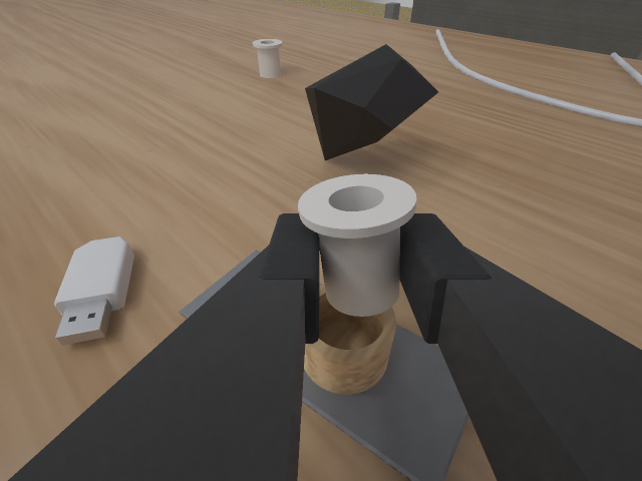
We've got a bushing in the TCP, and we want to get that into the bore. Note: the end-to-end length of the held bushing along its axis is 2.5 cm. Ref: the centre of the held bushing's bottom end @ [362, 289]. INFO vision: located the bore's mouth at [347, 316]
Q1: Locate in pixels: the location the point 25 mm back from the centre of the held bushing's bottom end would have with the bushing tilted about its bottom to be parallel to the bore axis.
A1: [371, 207]
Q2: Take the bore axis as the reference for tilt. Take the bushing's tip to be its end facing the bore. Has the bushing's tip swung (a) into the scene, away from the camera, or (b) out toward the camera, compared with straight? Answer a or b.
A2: b
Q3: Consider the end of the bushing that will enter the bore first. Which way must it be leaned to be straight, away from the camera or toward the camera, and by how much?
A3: Away from the camera, 7°
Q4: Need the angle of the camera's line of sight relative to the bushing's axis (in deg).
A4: 48 deg
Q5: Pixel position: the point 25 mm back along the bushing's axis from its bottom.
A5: [356, 199]
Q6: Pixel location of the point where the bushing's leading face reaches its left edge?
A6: [326, 289]
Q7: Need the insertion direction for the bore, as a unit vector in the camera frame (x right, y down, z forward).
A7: [0.00, 0.75, 0.66]
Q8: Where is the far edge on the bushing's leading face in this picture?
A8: [364, 267]
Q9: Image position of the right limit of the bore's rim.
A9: [384, 321]
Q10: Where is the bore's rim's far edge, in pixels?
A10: [350, 288]
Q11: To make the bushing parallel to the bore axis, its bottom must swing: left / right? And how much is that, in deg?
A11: Left, 8 deg
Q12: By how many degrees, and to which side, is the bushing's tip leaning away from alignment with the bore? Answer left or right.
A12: 8 degrees, right
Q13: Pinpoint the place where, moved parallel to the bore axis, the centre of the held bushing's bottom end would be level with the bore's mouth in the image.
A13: [359, 312]
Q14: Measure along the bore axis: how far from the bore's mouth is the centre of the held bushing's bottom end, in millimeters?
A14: 9.1 mm
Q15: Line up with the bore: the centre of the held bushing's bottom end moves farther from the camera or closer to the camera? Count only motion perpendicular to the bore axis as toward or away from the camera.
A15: Closer
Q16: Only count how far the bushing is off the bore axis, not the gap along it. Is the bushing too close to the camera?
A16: No.
